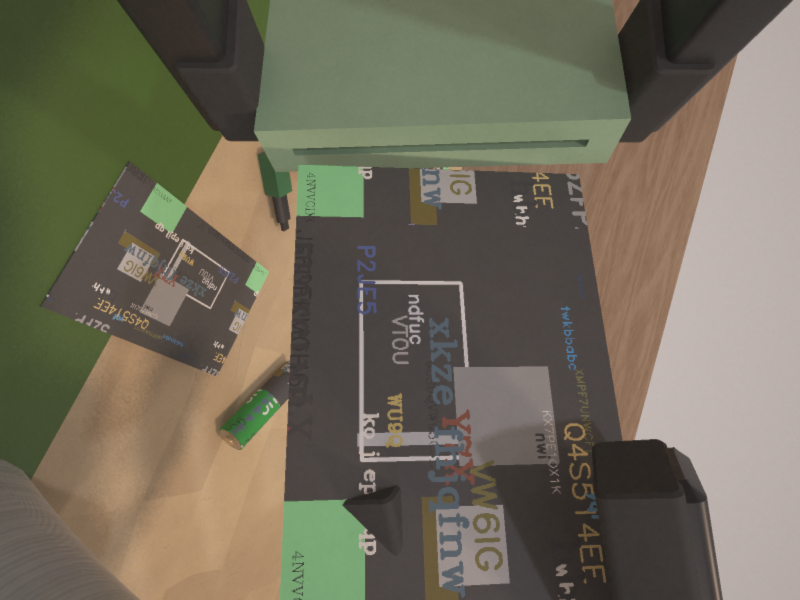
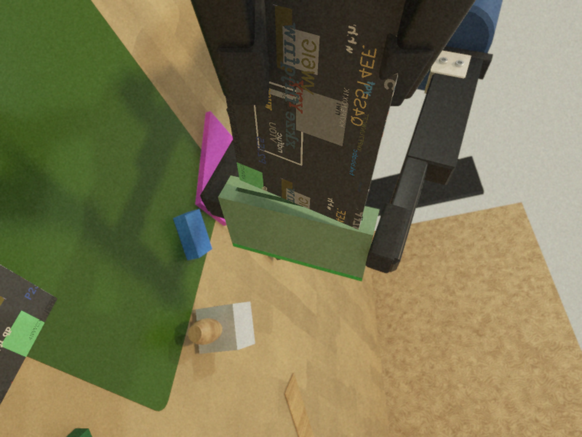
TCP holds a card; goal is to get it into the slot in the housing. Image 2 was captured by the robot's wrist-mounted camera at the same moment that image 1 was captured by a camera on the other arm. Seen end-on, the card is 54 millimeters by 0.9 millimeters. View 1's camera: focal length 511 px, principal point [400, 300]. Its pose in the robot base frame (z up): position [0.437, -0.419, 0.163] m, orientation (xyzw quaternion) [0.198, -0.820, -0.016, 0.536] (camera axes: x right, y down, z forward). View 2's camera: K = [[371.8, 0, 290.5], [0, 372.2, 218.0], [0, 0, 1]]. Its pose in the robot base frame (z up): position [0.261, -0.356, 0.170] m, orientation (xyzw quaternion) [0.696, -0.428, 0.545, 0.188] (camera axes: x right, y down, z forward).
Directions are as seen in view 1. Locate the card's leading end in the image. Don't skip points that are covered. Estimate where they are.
[442, 170]
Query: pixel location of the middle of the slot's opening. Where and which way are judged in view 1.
[437, 147]
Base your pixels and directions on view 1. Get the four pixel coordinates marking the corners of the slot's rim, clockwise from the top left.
[292, 148], [588, 139], [585, 146], [295, 155]
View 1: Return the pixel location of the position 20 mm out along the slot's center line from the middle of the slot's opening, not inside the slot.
[439, 244]
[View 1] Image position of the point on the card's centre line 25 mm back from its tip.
[450, 293]
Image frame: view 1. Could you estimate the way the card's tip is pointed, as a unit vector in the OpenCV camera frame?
[-0.03, -0.95, 0.33]
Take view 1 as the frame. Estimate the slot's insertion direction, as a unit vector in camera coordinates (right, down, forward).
[0.01, -0.95, 0.32]
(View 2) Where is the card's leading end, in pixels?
[296, 203]
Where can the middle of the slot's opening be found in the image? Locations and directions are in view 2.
[296, 203]
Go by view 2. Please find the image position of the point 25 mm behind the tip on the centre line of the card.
[297, 158]
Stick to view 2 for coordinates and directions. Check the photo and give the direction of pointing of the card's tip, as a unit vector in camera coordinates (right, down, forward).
[0.00, 0.59, 0.81]
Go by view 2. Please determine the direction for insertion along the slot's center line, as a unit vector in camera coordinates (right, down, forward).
[0.04, 0.60, 0.80]
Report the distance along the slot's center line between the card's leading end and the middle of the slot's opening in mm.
3.3 mm
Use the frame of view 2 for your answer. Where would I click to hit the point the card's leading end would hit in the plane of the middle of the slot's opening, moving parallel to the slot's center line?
[296, 208]
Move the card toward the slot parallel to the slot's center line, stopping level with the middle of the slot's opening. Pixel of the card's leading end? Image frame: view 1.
[442, 155]
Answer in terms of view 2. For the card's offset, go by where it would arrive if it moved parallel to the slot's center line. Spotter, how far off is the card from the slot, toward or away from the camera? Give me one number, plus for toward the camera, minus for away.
+2.7 mm
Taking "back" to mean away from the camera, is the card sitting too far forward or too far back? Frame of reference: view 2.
too far forward
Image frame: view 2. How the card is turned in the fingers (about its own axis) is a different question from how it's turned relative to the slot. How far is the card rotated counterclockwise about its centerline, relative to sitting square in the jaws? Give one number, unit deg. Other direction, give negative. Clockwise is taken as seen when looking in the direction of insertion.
-28
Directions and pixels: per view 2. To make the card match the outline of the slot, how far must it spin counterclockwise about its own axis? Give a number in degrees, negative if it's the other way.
10
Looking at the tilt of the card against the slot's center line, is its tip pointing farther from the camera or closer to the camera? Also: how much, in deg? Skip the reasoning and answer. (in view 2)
1 deg farther
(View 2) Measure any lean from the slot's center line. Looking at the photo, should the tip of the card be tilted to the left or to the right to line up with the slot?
To the right.
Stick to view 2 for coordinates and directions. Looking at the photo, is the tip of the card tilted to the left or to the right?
To the left.
